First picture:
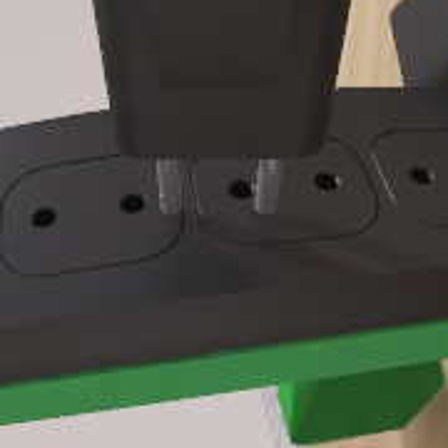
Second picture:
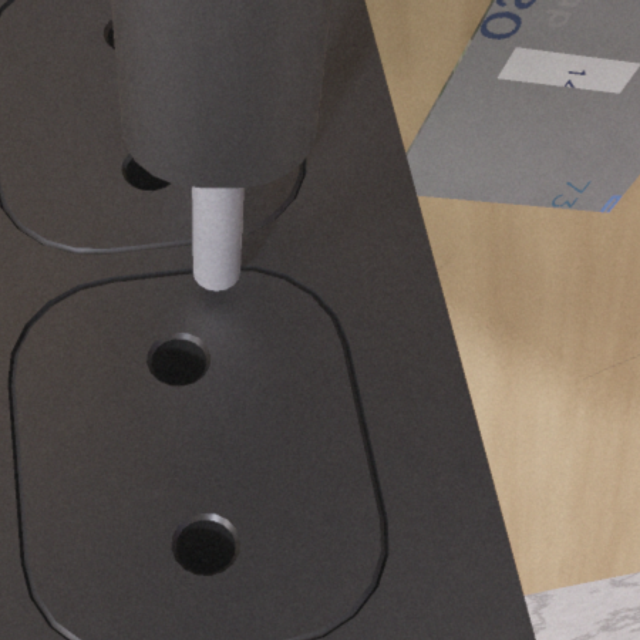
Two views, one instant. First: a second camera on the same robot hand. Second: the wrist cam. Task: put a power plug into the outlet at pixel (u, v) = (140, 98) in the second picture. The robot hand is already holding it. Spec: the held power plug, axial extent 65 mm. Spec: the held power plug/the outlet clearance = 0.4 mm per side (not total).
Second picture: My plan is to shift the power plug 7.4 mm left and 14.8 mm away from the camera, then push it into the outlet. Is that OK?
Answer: No. Twist the power plug 8° counterclockwise, as seen from its rear end. Then make that move, and slide it straight in.
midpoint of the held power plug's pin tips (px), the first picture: (218, 207)
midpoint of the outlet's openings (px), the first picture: (284, 184)
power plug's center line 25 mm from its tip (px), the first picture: (220, 113)
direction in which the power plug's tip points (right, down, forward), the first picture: [0.02, 0.42, 0.91]
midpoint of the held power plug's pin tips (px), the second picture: (217, 196)
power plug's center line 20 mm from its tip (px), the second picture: (220, 27)
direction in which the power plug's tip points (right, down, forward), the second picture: [0.01, 0.43, 0.90]
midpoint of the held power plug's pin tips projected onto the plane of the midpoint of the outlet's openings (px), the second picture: (217, 207)
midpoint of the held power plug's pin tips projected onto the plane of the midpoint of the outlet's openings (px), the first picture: (218, 213)
